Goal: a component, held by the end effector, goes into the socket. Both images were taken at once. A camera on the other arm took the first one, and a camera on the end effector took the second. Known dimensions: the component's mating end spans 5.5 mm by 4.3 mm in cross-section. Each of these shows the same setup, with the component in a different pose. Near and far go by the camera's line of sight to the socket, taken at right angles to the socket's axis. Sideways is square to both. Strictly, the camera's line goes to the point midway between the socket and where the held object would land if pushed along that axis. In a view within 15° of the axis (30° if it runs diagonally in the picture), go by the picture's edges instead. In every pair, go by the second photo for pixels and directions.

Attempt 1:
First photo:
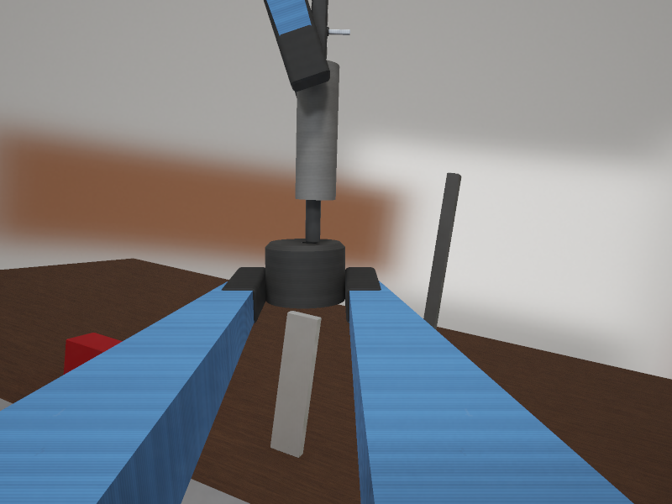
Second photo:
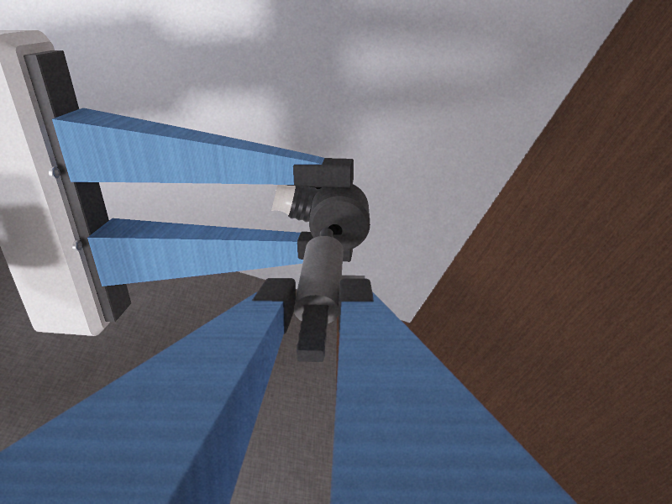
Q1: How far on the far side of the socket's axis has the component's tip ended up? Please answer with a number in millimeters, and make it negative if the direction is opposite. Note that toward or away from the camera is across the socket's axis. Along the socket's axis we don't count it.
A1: 1.3

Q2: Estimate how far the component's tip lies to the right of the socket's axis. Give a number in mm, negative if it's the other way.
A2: -3.2

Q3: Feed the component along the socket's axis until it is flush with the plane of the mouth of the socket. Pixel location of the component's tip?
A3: [326, 233]

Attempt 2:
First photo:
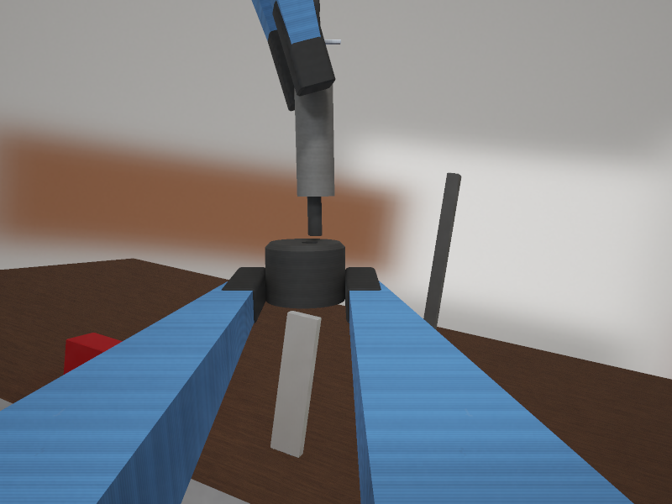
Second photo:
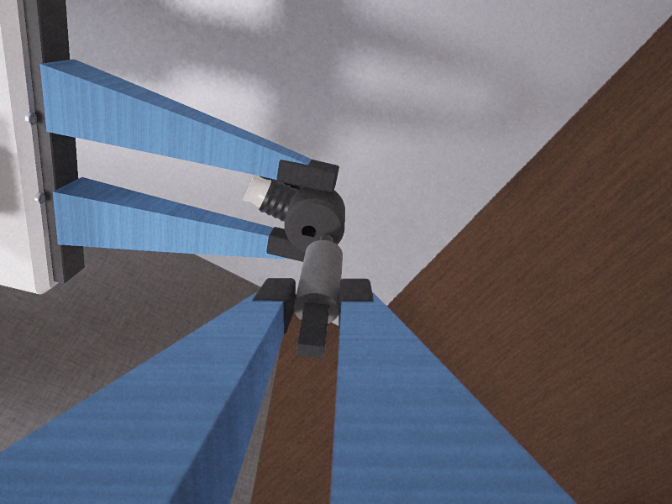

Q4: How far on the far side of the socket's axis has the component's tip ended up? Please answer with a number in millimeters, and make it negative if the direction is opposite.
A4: 1.5

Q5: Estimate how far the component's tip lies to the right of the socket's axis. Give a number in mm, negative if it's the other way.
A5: 7.4

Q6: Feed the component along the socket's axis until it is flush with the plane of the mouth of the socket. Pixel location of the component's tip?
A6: [326, 238]

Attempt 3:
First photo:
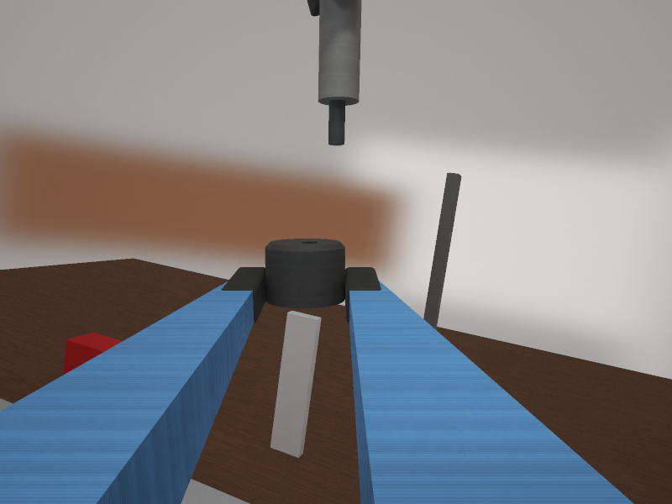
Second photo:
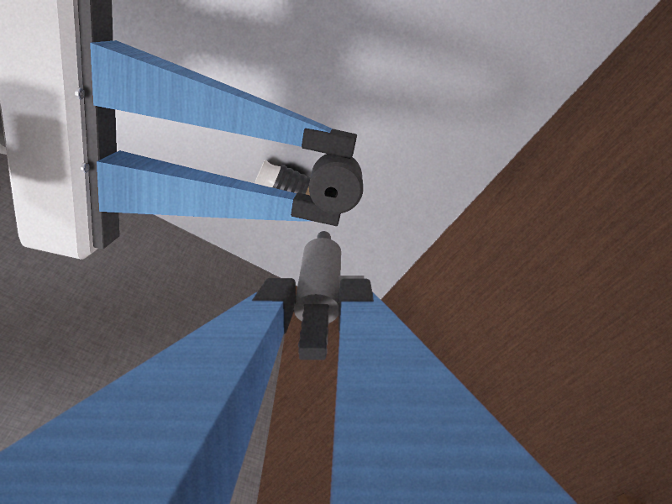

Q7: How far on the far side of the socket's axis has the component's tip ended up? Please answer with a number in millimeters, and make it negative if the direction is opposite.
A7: 7.7

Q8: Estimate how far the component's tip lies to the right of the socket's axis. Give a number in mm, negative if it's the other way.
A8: -1.3

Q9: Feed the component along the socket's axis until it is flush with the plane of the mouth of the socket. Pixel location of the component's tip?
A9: [326, 209]

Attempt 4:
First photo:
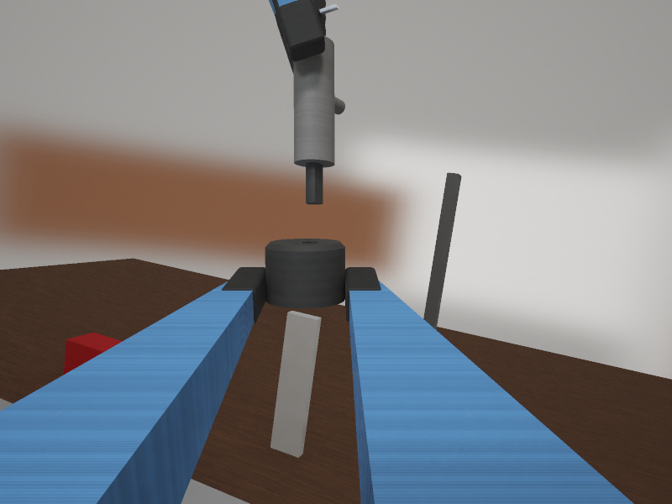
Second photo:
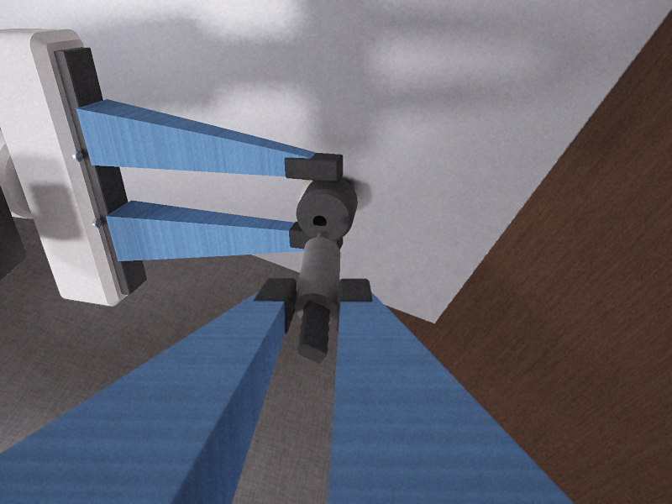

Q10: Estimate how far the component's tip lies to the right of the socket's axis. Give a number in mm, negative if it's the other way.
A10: 4.0

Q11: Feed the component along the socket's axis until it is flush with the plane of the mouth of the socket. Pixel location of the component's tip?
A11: [328, 224]
